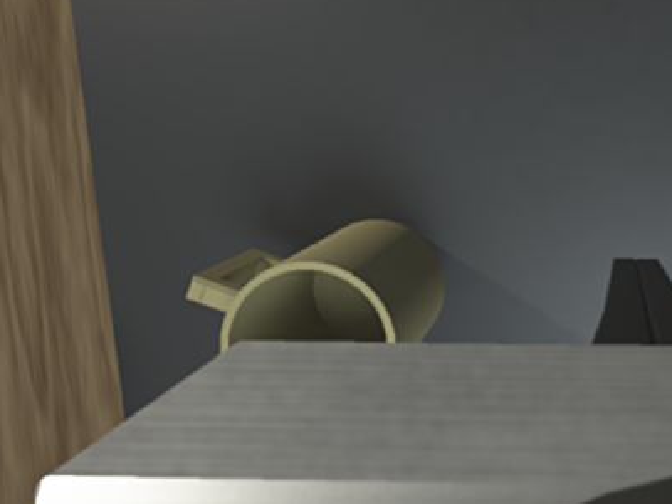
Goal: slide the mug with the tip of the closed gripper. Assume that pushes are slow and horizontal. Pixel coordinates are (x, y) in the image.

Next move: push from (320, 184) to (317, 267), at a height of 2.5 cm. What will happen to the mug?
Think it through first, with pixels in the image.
In the image, it goes mostly down.
The center of mass is at (342, 304). Projected to the push's height, it's at (349, 298).
The push's line passes left of the center of mass.
Pushing down, left of the center of mass, turns it counterclockwise.
Answer: It slides, and turns counterclockwise by about 10° (seen from above).
